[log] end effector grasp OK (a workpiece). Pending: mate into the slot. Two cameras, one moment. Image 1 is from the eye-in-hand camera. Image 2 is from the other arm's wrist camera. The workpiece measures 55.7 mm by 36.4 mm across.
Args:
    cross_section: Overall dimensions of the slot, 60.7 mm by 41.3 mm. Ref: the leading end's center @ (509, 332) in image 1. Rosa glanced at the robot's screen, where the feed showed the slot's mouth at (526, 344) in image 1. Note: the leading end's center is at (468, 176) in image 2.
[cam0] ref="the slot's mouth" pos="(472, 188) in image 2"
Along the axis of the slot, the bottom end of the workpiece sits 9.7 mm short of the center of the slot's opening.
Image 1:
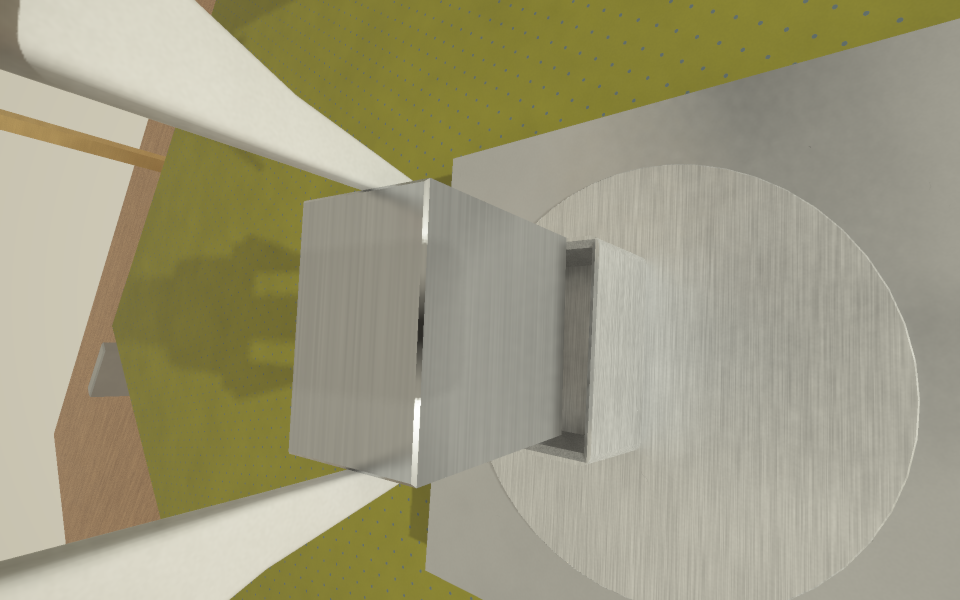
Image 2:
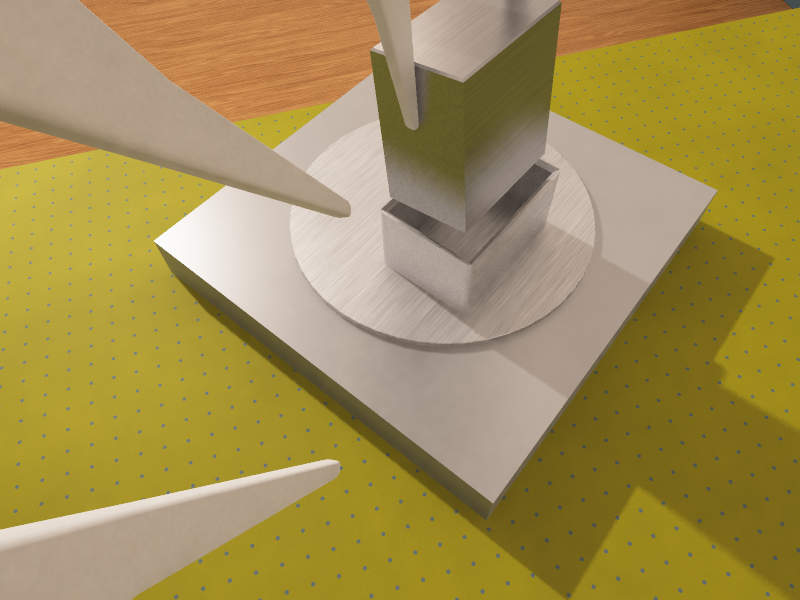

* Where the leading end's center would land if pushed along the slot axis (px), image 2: (466, 193)

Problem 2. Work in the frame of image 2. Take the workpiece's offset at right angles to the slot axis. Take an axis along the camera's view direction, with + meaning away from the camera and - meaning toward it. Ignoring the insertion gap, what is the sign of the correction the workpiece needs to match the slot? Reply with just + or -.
+

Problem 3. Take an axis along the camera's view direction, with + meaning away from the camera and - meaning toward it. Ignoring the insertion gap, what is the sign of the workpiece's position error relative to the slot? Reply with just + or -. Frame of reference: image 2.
-
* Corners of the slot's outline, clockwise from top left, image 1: (483, 255), (589, 246), (580, 454), (472, 431)
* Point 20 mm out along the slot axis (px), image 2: (476, 152)

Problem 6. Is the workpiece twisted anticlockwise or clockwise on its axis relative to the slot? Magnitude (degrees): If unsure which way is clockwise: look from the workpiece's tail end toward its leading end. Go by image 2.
0.3 deg anticlockwise

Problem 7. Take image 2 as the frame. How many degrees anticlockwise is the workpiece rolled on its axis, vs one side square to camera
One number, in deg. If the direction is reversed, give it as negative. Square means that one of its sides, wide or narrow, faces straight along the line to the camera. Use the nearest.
-35.5
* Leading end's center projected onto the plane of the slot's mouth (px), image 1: (528, 334)

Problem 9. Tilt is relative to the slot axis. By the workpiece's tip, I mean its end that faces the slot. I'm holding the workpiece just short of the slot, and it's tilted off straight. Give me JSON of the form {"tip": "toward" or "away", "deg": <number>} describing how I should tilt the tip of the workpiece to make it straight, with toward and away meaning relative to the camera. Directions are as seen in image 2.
{"tip": "away", "deg": 5.4}

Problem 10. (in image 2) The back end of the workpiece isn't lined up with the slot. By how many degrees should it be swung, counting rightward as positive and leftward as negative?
+5.0°

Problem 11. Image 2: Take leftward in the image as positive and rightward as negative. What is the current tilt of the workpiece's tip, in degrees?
-5.0°
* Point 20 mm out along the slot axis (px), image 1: (486, 342)
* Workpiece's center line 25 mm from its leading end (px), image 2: (468, 123)
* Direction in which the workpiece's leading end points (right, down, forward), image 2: [0.09, 0.63, 0.77]
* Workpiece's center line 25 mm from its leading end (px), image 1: (461, 331)
